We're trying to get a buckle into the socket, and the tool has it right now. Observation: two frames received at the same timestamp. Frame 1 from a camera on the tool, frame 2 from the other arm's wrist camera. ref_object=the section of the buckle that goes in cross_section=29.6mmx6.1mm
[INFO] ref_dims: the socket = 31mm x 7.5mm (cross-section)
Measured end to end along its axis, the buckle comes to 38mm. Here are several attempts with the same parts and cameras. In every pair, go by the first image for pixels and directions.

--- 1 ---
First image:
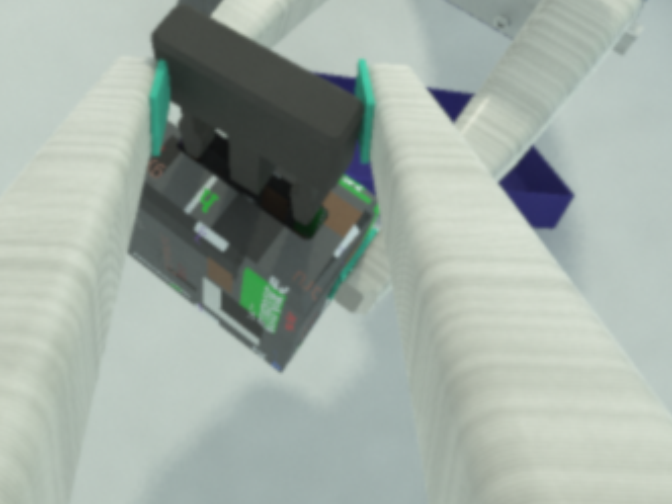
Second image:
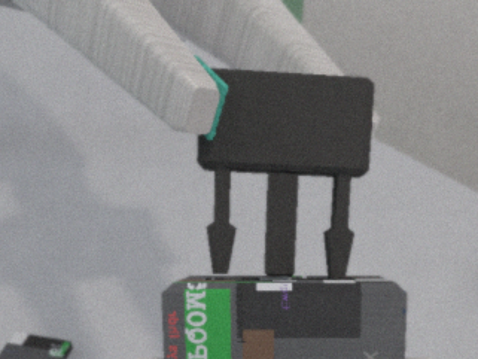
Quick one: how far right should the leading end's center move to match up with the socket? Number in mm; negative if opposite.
-0.3
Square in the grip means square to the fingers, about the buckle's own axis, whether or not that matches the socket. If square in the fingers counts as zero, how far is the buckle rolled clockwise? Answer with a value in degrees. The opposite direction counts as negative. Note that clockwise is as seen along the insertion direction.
31
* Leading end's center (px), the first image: (253, 174)
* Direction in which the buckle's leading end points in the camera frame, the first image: [0.00, 0.53, 0.85]

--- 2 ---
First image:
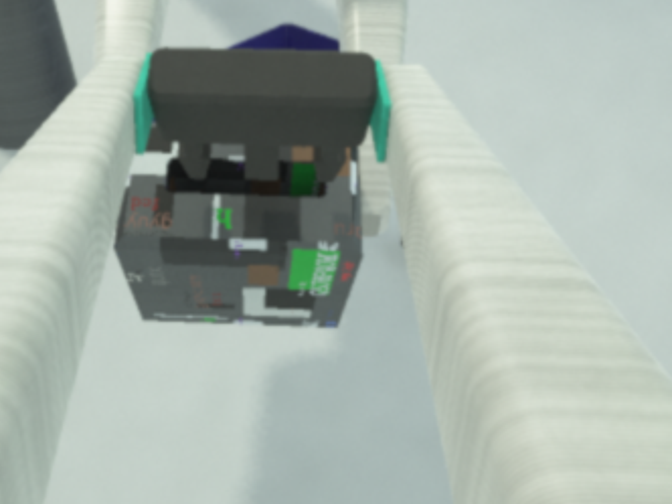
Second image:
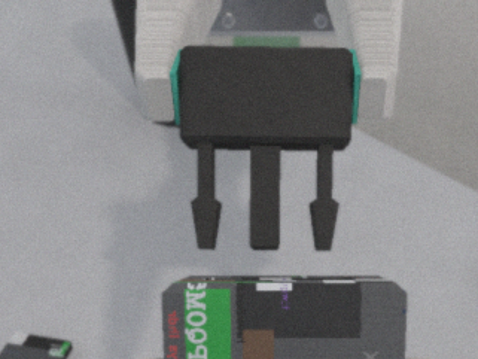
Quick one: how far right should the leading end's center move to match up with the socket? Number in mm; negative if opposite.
-2.9
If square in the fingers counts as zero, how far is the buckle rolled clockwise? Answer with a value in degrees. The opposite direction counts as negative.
0
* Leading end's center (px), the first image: (261, 164)
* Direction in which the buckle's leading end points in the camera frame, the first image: [0.02, 0.47, 0.88]

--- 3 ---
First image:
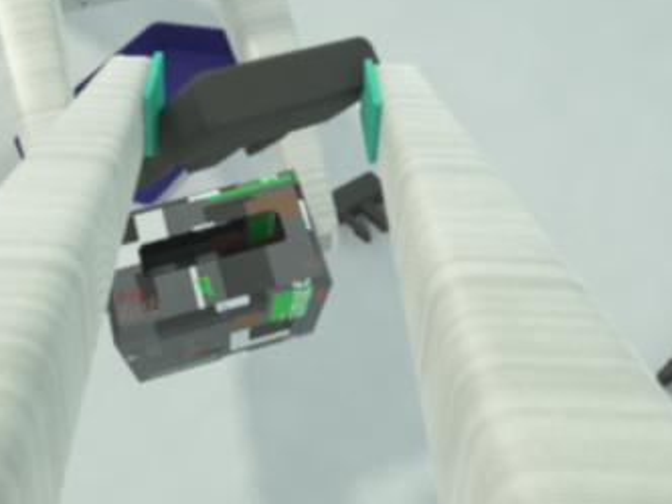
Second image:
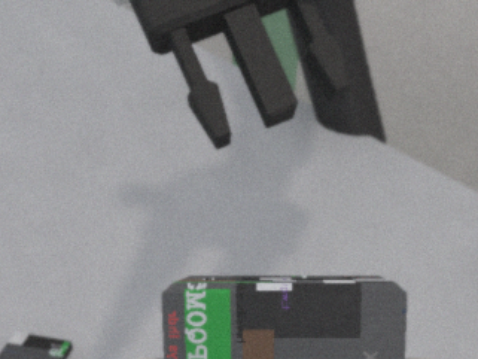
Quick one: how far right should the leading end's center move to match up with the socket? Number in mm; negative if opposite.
1.9
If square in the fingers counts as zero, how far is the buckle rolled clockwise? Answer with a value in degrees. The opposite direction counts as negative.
-26
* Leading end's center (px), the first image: (194, 155)
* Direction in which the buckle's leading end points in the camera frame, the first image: [-0.45, 0.40, 0.80]

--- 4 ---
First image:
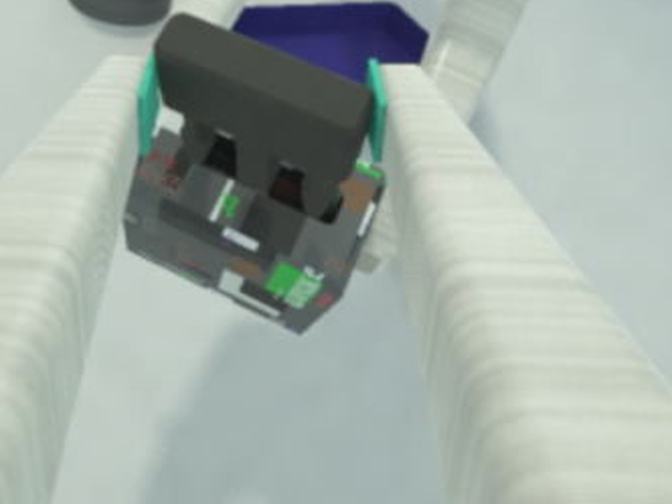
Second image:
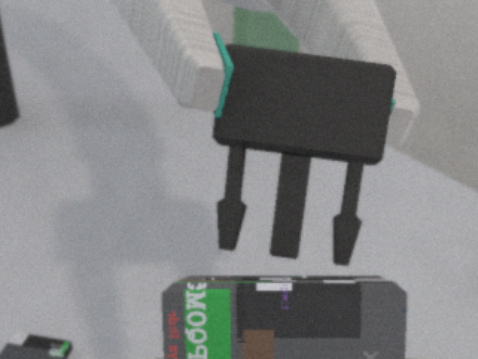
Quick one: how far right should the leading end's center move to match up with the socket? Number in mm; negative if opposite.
1.2
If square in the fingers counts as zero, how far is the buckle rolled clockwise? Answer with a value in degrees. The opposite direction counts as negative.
24
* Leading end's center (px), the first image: (258, 175)
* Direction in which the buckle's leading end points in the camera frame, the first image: [0.00, 0.53, 0.85]
